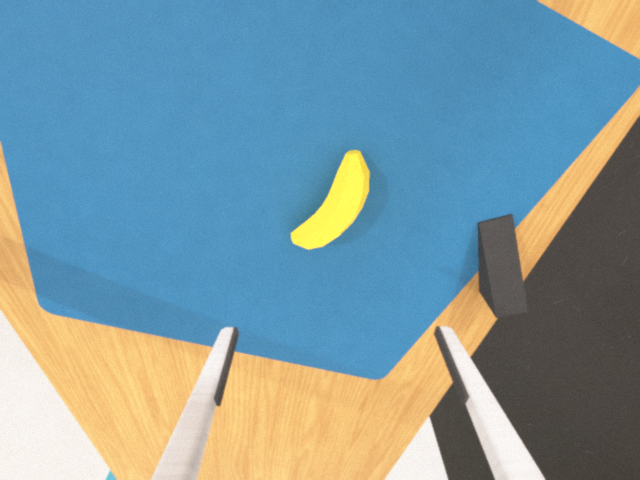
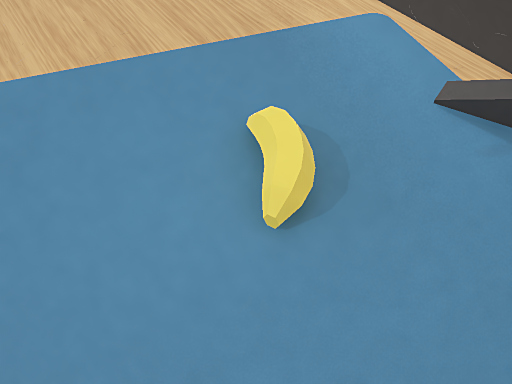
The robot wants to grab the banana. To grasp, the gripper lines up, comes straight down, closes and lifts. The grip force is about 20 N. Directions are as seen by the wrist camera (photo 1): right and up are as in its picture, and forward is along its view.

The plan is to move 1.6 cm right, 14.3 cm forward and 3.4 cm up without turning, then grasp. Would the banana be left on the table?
Yes.

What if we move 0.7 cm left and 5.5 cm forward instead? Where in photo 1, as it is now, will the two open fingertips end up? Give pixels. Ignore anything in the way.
[250, 304] and [391, 304]

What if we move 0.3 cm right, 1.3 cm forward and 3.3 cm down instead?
[251, 386] and [431, 385]
